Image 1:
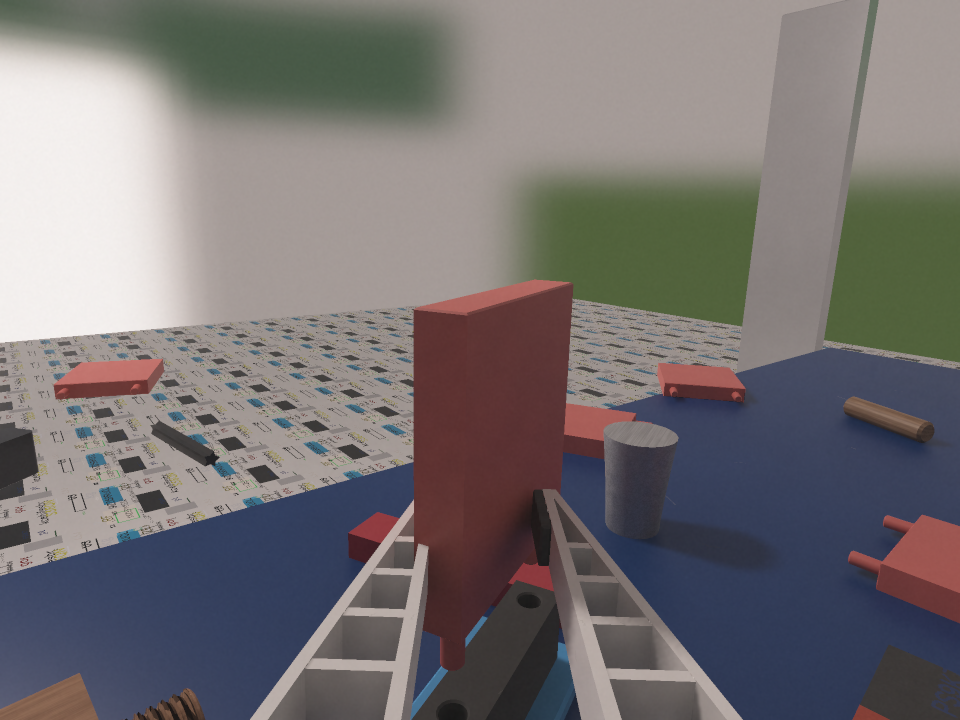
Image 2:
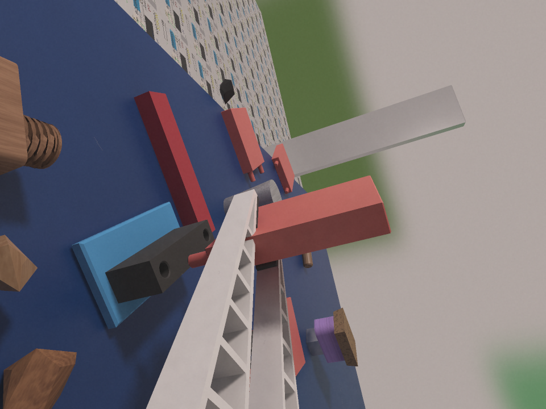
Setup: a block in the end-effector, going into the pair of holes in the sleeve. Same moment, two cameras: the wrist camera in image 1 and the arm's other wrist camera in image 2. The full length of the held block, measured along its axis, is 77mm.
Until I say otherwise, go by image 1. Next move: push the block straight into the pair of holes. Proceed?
Yes. It's lined up and straight, so guide it straight in.
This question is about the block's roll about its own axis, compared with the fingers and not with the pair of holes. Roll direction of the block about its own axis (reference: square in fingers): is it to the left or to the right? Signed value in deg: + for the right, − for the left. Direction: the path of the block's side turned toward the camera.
-26.6
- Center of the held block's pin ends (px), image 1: (496, 605)
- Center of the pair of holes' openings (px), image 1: (496, 649)
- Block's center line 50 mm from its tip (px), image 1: (503, 410)
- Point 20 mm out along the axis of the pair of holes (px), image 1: (498, 577)
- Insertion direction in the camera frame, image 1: [-0.02, 0.97, 0.24]
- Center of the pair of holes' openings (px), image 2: (188, 250)
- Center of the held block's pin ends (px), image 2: (211, 242)
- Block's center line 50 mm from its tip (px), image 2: (315, 215)
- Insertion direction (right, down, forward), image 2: [-0.93, 0.27, 0.26]
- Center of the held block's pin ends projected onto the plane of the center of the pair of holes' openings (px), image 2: (188, 249)
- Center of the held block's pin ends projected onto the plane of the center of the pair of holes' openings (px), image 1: (494, 647)
